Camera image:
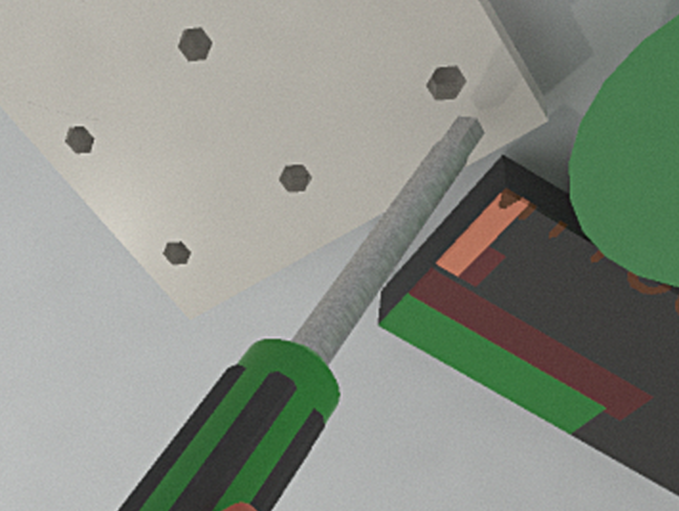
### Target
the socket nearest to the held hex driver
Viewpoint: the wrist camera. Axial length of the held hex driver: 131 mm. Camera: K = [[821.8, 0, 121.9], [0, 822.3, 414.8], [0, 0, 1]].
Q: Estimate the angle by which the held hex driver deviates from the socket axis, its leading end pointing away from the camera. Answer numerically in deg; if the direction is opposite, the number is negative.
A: -4
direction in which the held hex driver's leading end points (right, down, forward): [0.56, -0.68, 0.48]
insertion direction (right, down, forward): [0.28, -0.67, 0.69]
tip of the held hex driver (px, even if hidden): (467, 130)
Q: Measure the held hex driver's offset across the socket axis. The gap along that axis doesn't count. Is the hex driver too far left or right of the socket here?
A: right
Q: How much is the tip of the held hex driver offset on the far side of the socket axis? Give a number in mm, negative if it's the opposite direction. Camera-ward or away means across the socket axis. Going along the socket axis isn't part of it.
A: 7.5
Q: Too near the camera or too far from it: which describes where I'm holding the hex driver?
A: Too far from it.
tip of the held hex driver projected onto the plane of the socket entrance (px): (466, 116)
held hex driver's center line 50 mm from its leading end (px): (364, 275)
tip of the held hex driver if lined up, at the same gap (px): (445, 96)
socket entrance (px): (446, 83)
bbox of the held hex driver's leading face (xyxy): [452, 117, 482, 142]
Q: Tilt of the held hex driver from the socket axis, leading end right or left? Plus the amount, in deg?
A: right, 20°
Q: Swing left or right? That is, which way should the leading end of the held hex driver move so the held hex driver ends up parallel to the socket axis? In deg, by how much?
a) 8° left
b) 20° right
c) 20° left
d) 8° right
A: c
